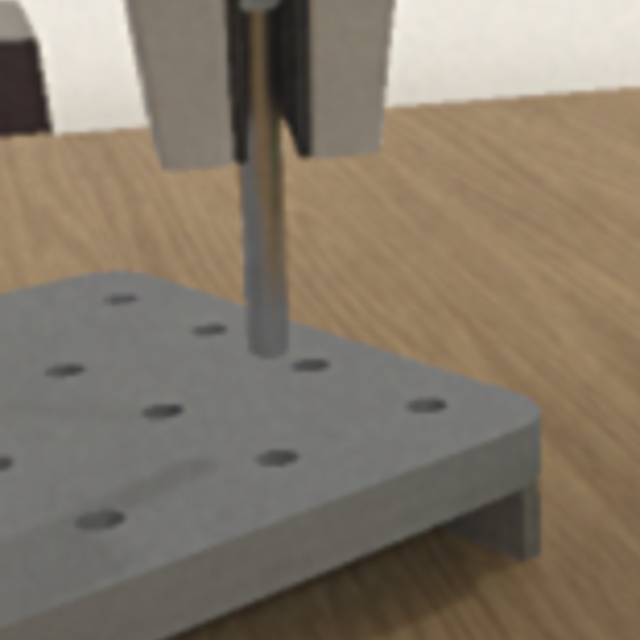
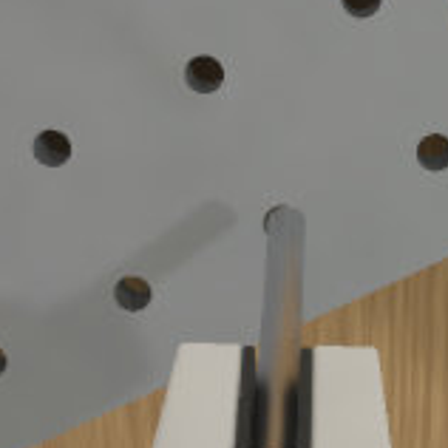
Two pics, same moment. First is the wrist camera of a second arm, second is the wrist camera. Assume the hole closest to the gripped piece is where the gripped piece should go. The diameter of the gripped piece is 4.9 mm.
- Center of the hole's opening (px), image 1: (276, 458)
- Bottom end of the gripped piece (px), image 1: (268, 345)
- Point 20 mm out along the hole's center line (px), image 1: (258, 290)
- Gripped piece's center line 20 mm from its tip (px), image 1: (262, 196)
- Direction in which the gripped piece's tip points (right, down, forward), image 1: [-0.10, 0.67, 0.74]
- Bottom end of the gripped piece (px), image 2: (287, 221)
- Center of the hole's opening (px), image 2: (282, 224)
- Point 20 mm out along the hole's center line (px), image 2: (276, 272)
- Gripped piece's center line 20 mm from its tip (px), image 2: (281, 327)
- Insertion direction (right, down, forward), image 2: [0.00, -0.27, 0.96]
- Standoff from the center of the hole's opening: 12 mm
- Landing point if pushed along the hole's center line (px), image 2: (290, 194)
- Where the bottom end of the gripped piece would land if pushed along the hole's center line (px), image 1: (278, 444)
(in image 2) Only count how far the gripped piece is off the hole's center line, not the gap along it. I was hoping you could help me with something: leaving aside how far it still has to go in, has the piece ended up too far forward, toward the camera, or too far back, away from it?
forward
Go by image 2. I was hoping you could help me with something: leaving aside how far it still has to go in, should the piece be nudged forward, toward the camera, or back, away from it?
back
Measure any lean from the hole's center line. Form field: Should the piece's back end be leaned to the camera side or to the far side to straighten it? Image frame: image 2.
The back end should be leaned 21° to the camera side.
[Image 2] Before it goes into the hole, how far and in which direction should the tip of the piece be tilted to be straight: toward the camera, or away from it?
21° away from the camera
